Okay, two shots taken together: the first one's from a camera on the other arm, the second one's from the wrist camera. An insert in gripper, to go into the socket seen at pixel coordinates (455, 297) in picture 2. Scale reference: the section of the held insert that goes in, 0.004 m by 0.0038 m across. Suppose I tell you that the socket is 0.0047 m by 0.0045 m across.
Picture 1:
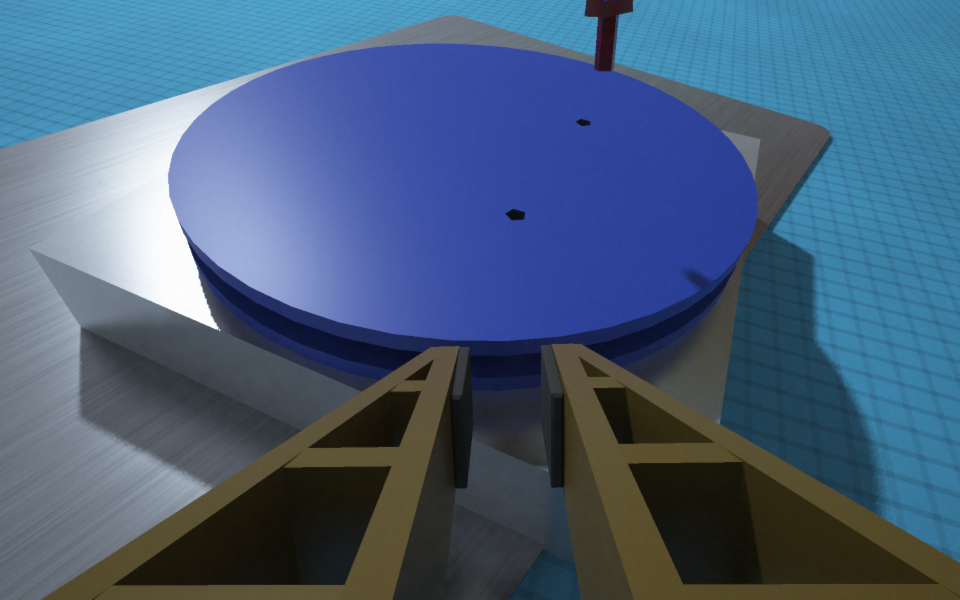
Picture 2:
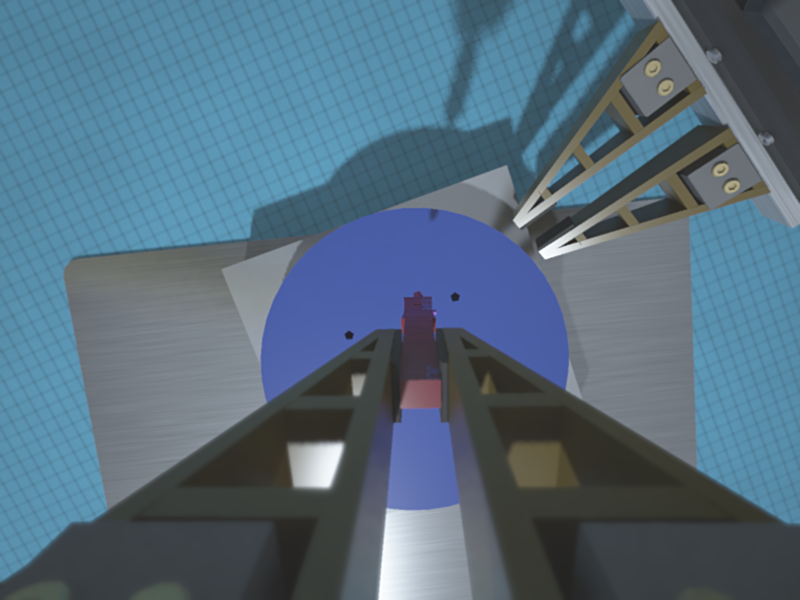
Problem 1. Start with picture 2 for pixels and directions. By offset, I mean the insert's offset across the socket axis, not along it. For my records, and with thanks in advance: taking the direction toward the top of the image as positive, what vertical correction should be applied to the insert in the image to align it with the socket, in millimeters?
-3 mm
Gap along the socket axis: 28 mm
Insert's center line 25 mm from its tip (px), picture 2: [418, 315]
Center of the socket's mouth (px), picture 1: [515, 214]
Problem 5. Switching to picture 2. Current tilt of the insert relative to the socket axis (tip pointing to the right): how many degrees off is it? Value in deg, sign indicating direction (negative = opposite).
3
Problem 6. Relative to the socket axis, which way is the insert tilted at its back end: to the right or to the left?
Left
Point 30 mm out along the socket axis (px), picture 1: [532, 80]
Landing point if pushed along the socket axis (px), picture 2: [413, 290]
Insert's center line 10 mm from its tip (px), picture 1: [608, 15]
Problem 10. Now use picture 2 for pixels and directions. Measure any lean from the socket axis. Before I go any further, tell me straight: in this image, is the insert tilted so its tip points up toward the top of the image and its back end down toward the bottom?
Yes
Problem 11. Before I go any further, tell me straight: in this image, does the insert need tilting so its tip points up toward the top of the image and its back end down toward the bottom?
No
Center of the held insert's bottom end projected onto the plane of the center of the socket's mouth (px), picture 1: [579, 189]
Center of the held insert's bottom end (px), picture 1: [604, 69]
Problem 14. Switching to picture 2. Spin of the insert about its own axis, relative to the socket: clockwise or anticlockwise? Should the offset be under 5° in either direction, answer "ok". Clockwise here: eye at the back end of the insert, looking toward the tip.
Clockwise
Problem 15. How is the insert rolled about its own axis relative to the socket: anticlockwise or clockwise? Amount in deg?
Clockwise, 18°
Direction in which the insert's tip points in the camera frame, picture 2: [0.04, -0.27, 0.96]
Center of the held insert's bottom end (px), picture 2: [417, 295]
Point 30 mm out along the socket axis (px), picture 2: [468, 303]
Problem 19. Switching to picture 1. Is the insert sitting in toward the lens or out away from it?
out
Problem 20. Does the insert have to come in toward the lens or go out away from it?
in
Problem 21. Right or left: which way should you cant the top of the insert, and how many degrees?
Right, 7 degrees
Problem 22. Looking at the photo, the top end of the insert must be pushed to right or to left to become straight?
right
